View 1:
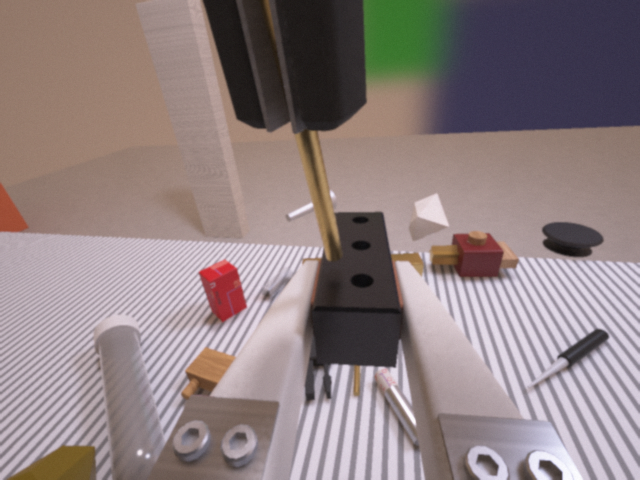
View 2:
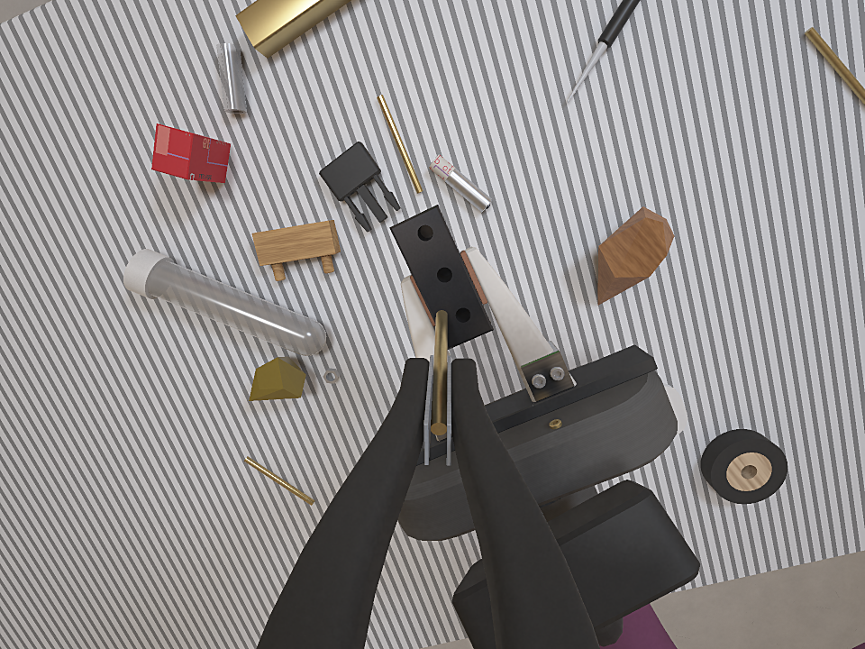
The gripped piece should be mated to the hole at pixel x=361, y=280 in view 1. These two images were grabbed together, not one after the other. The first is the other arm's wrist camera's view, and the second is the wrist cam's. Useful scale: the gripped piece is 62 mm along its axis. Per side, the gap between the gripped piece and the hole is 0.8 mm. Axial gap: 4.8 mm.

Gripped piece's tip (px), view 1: [334, 255]
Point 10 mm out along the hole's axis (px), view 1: [362, 246]
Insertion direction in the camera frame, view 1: [0.07, 0.86, 0.50]
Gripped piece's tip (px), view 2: [441, 315]
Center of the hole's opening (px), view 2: [463, 315]
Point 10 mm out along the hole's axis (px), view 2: [463, 321]
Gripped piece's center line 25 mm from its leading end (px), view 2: [440, 351]
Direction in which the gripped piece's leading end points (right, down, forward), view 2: [0.03, -0.49, 0.87]
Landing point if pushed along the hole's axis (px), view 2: [441, 312]
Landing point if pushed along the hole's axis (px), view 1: [335, 269]
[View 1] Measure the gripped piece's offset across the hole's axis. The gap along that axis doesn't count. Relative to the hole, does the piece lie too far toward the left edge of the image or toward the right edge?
It lies too far toward the left edge.
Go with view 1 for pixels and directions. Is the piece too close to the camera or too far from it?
Too far
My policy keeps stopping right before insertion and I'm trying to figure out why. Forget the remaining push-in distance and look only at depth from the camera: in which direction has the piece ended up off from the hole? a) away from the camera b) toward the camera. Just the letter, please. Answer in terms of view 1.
a
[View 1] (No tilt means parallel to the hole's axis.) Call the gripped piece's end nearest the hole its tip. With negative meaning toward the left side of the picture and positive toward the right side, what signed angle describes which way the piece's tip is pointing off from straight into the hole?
+7°
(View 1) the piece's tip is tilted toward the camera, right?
no
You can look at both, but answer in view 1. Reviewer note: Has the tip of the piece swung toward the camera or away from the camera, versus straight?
The tip has swung 14° away from the camera.
